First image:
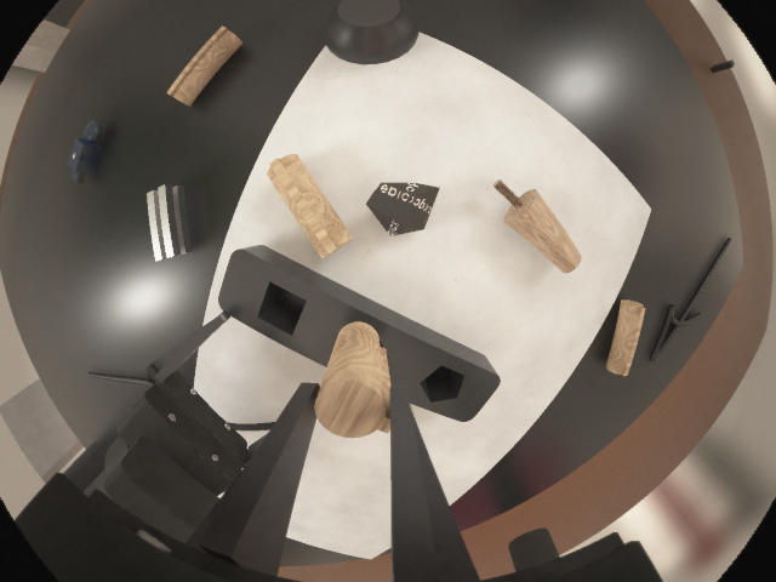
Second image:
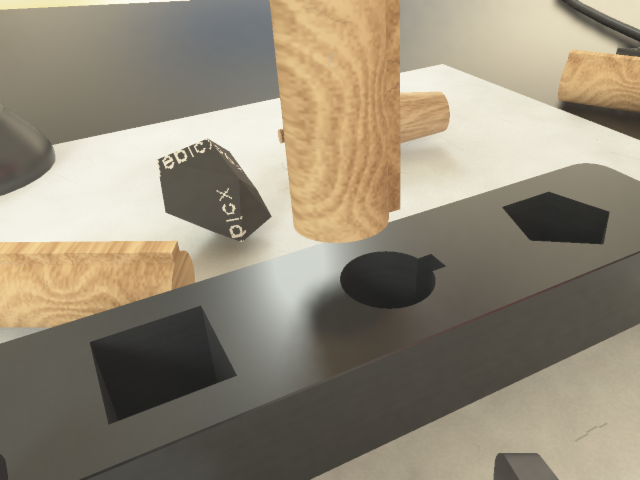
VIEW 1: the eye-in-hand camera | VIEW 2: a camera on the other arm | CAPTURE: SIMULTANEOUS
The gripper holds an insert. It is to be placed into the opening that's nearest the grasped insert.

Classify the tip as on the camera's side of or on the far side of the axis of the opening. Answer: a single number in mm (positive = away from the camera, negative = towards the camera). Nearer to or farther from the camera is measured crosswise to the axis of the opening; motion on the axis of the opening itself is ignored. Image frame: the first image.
-10.2
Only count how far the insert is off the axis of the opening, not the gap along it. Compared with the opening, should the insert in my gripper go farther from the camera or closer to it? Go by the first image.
It should go farther from the camera.
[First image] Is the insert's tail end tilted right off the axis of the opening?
yes
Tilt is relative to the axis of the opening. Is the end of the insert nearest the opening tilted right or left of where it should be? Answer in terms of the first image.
left
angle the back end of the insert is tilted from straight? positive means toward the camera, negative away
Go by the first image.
+5°
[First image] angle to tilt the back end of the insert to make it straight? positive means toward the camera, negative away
-5°
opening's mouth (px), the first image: (364, 351)
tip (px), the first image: (358, 342)
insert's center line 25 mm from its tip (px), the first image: (355, 364)
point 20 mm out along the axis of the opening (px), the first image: (360, 370)
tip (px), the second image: (340, 220)
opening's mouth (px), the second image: (387, 278)
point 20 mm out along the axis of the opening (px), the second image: (389, 197)
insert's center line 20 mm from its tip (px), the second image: (335, 128)
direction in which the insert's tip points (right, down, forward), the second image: [0.07, 0.87, 0.48]
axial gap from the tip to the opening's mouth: 12.0 mm
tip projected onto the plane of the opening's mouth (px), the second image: (342, 265)
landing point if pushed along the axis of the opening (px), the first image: (360, 332)
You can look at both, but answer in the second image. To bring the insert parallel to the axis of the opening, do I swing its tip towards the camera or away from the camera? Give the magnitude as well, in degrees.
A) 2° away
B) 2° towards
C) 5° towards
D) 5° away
D
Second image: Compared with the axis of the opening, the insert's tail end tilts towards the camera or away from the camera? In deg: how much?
5° away
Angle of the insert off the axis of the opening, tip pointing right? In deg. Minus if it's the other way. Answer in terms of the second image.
2
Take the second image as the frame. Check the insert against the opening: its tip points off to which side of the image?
Right
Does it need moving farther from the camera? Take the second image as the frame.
No.
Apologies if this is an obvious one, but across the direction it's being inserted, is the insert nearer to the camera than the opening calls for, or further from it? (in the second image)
further
